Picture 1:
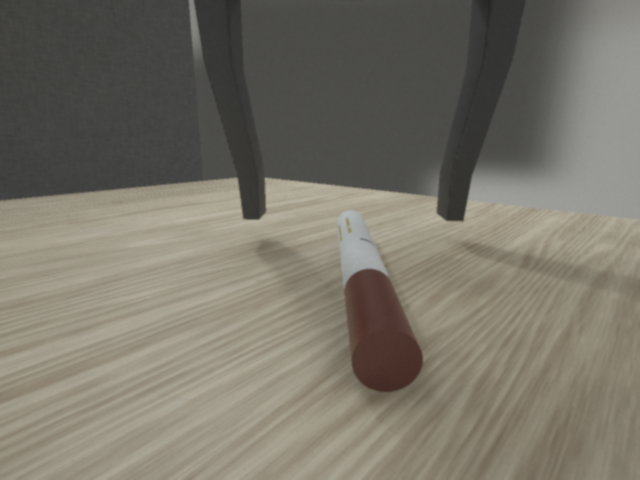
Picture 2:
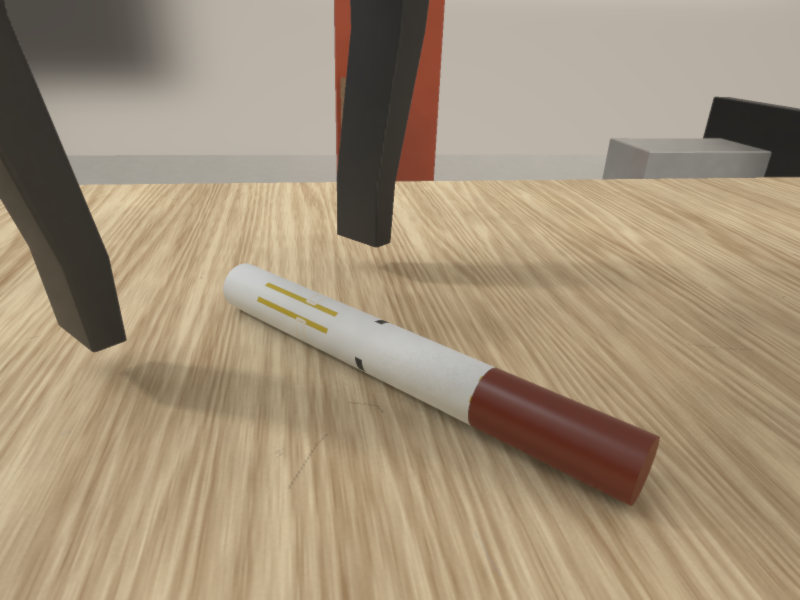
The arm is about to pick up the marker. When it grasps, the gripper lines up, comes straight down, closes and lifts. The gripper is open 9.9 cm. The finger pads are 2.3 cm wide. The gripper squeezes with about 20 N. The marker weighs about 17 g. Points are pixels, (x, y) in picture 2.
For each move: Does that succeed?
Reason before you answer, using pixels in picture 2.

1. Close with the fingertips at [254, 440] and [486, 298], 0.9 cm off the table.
Way in: clear.
The fingers overlap it by 0.7 cm from their tips.
Width at the pads: 1.5 cm
Once gripped, the pads press on it about 5° from head-on.
Weight: about 17 g
Center of mass: [395, 355], 0.0 cm horizontally from the middle of where it's gripped
The pads can hold that.
Answer: Yes
